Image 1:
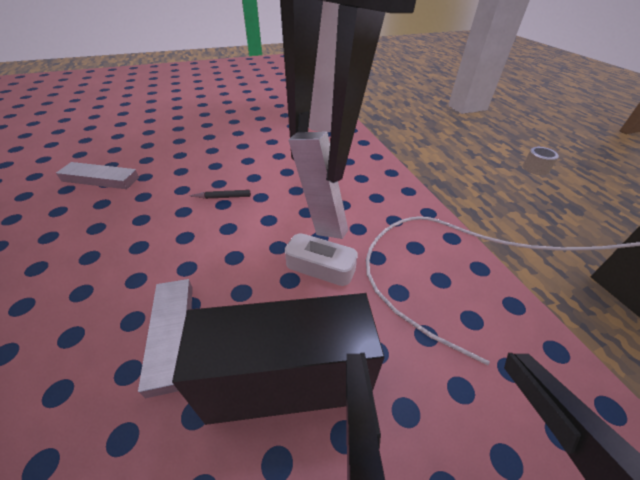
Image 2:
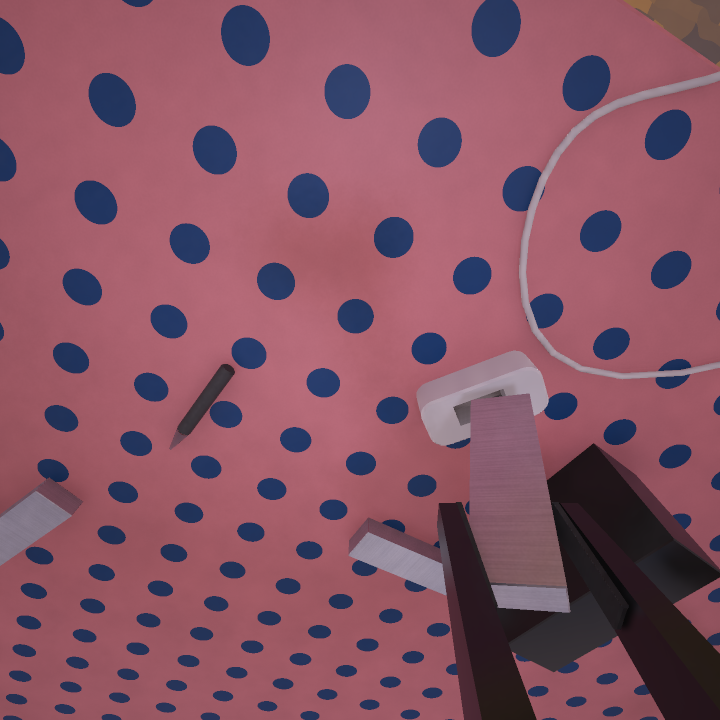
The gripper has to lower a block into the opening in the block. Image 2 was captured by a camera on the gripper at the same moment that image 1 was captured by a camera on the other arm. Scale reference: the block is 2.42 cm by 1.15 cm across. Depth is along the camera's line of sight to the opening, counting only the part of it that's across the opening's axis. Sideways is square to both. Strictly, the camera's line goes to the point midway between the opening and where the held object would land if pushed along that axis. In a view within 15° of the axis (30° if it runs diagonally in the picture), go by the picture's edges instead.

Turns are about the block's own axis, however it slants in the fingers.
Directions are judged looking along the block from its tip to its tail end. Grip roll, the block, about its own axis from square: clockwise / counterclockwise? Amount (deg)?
clockwise, 19°

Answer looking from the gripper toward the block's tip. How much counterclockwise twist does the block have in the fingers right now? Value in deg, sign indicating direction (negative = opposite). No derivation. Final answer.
19

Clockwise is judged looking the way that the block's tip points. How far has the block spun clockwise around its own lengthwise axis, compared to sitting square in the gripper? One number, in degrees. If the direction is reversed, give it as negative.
-19
